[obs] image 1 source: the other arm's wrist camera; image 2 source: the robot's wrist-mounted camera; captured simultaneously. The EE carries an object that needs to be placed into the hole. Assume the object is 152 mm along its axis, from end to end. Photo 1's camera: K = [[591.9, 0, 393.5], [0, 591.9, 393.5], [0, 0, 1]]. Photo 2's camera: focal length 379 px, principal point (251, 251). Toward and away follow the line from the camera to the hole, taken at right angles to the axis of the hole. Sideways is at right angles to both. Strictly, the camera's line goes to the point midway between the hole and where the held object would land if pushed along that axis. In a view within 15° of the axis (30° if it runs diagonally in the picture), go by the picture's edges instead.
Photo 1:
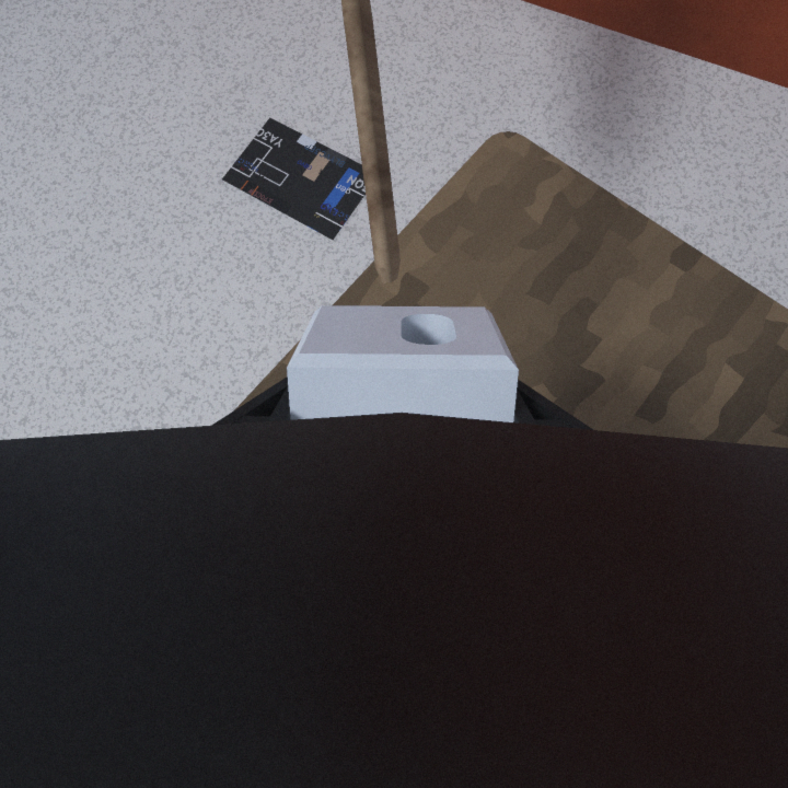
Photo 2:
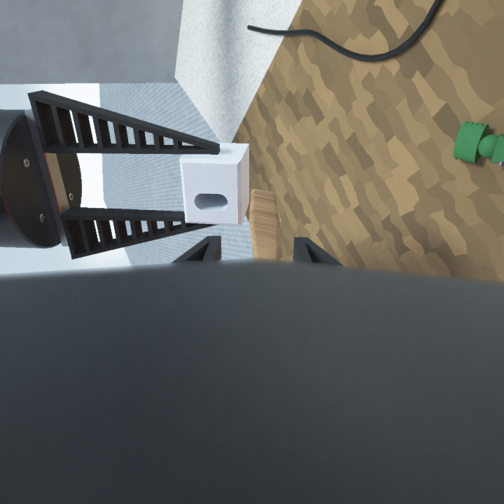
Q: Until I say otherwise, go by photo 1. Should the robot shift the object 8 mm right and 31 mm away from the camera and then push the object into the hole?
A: No. That move goes the wrong way. Tilt the object's rear end 7° right and 5° toward the camera, pivoting on its leading end. Twist it 11° counterclockwise, as seen from its rear end. Shift the object 8 mm right and 31 mm toward the camera. Then push it straight in.

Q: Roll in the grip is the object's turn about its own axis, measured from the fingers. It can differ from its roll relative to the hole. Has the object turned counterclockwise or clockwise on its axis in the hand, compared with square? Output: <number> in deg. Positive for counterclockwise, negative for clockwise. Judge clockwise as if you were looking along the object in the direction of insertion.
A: -11

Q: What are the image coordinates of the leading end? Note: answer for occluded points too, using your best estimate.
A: (390, 280)

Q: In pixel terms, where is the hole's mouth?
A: (427, 328)

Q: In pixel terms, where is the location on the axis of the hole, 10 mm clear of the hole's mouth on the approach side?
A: (429, 277)

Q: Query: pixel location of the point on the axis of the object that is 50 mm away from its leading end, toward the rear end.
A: (362, 49)

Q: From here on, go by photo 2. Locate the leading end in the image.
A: (263, 192)

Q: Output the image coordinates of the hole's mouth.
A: (211, 202)

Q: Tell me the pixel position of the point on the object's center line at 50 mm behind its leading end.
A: (264, 218)

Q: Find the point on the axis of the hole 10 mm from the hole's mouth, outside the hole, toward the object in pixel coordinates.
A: (207, 208)

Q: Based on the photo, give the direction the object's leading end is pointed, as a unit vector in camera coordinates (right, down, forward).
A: [0.02, -0.37, 0.93]

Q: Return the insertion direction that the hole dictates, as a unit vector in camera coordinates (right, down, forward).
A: [0.11, -0.48, 0.87]

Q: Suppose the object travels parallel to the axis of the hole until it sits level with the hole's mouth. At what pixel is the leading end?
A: (263, 191)

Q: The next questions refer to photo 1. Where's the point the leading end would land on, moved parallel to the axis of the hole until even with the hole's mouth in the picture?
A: (390, 289)
